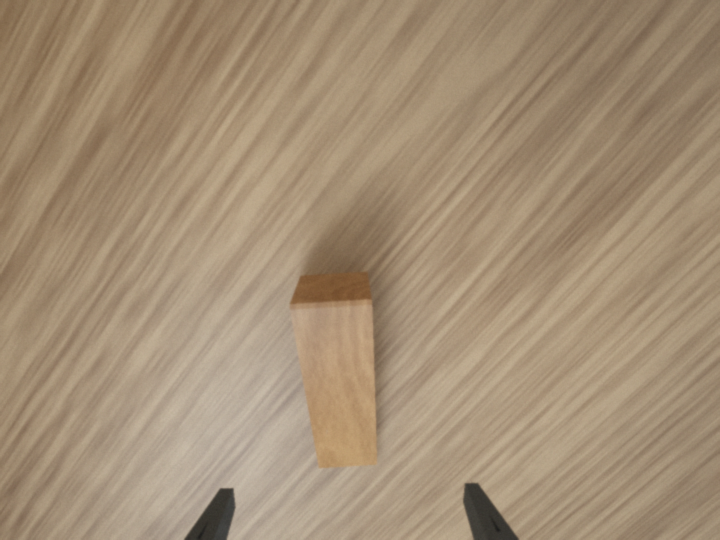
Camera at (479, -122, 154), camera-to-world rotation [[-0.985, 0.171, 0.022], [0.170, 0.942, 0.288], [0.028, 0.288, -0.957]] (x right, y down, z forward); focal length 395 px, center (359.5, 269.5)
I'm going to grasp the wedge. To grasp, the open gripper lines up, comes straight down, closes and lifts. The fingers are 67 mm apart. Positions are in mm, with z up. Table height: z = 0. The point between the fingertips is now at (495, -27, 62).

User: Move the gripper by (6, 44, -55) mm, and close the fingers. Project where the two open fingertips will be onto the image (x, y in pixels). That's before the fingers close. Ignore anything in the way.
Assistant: (279, 474) and (426, 472)

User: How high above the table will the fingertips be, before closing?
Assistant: 7 mm

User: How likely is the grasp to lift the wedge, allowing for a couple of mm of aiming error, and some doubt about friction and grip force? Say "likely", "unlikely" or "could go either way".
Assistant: unlikely

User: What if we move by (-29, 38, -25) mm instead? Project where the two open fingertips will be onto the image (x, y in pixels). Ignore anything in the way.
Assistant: (354, 507) and (529, 503)

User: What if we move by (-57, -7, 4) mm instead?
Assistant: (429, 455) and (670, 451)

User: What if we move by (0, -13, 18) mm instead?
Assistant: (199, 516) and (478, 510)

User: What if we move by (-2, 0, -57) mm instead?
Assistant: (275, 385) and (431, 383)

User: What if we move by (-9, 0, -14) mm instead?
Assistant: (273, 456) and (478, 452)

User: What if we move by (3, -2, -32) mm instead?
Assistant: (248, 420) and (430, 417)
